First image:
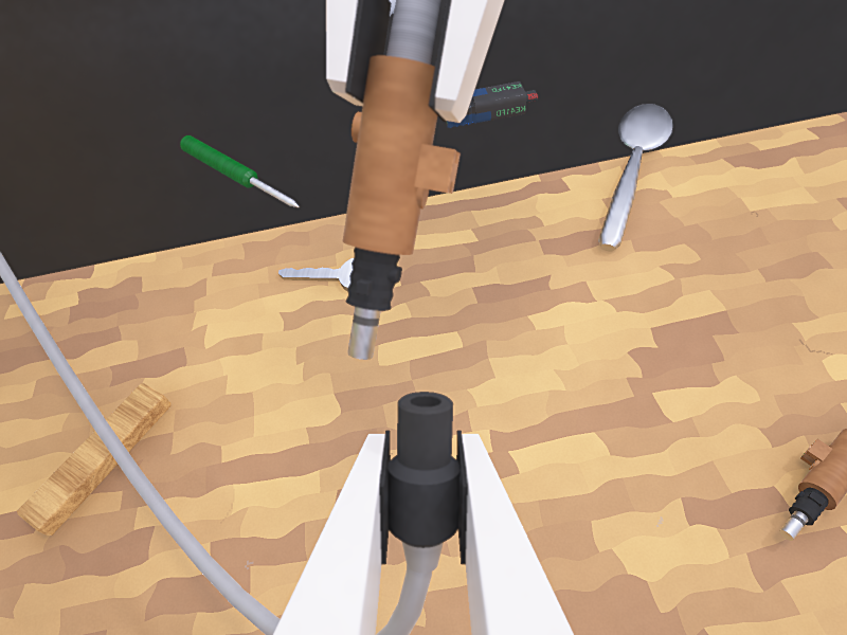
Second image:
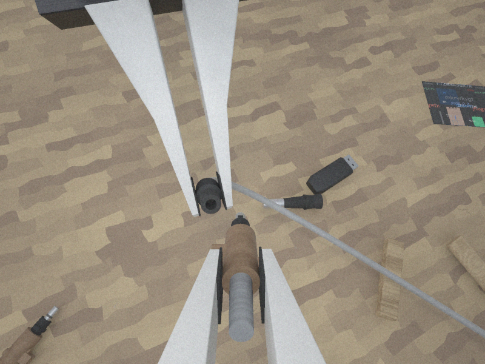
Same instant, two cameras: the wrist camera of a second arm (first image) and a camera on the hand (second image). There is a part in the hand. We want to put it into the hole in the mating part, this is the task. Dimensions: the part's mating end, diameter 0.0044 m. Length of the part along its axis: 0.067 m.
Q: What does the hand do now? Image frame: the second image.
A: Tilt the part's rear end 9° right, pivoting on its tip. Move the part 10.5 mm left and 7.4 mm towards the camera. Then guide it straight in.
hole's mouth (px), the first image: (425, 400)
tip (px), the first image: (360, 355)
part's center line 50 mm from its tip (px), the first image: (411, 42)
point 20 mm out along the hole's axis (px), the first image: (427, 278)
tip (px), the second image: (240, 216)
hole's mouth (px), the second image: (211, 204)
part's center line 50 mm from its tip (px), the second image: (240, 289)
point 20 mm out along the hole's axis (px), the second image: (215, 222)
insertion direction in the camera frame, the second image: [-0.17, -0.28, 0.94]
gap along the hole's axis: 5.5 mm
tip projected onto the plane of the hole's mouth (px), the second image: (238, 211)
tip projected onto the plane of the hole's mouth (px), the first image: (360, 386)
